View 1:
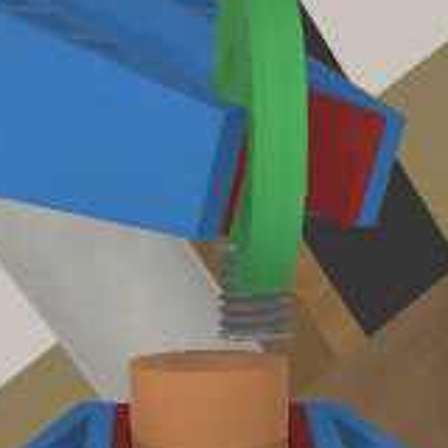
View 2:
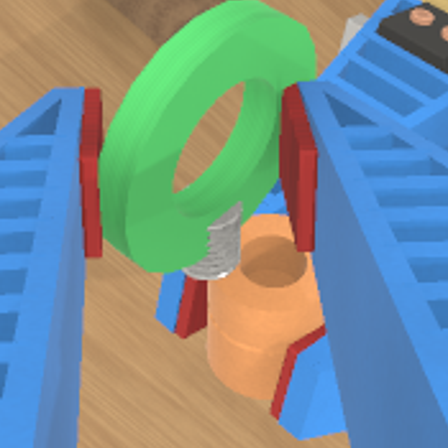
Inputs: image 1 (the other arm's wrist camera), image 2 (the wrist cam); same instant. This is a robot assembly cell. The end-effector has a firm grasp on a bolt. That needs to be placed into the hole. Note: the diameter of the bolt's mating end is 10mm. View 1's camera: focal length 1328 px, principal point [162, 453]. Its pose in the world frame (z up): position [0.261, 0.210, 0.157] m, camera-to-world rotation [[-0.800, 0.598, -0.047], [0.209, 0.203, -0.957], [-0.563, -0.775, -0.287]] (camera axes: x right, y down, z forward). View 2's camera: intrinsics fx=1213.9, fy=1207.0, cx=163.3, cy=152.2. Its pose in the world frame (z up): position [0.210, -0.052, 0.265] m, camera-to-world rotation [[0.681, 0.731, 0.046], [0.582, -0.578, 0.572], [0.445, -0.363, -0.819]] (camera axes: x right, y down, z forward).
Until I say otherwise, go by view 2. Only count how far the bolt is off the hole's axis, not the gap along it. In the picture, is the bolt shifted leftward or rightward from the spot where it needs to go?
It's shifted leftward.
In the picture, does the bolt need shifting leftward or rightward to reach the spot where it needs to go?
It needs shifting rightward.
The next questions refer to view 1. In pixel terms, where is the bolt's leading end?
[255, 336]
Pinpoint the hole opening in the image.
[208, 360]
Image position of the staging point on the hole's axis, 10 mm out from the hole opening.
[207, 278]
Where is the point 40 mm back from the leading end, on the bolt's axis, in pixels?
[254, 8]
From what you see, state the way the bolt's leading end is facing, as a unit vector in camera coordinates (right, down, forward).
[0.02, 0.98, 0.21]
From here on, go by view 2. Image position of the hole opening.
[272, 261]
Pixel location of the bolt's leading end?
[207, 257]
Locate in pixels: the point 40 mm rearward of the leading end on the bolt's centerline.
[211, 54]
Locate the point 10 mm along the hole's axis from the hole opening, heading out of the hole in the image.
[276, 217]
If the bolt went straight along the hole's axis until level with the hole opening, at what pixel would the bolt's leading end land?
[207, 264]
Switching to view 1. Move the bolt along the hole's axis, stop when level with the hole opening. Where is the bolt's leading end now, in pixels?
[255, 351]
